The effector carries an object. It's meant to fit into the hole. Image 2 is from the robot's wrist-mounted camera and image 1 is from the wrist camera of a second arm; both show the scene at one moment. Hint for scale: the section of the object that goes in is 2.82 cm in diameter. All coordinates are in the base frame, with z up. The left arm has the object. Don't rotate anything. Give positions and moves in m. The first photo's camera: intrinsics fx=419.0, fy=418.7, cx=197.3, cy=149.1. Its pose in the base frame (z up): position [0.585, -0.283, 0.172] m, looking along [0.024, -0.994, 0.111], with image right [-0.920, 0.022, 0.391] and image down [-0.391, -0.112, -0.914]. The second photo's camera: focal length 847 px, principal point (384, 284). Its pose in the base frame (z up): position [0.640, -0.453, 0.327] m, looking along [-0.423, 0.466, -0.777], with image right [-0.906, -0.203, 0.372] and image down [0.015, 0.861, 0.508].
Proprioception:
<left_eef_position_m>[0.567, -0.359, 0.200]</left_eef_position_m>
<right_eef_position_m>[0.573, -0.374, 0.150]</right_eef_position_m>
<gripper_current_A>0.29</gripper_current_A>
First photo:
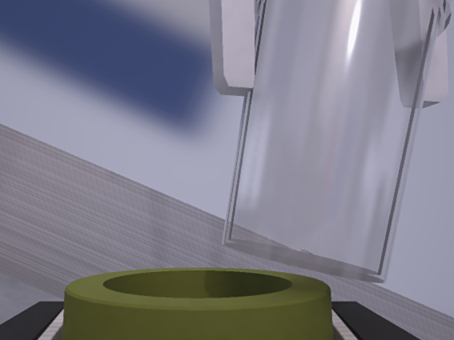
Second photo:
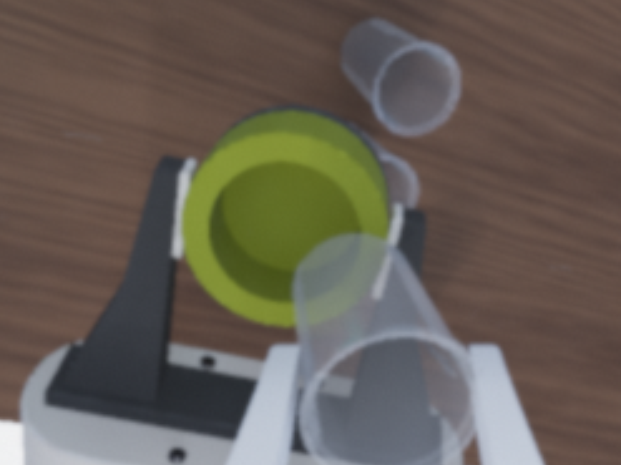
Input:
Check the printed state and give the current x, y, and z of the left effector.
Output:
[0.567, -0.359, 0.200]

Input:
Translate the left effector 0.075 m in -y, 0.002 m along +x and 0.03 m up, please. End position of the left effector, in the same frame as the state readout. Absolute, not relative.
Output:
[0.569, -0.434, 0.230]

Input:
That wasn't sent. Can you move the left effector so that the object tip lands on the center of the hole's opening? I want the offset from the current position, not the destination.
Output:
[0.015, -0.008, -0.012]
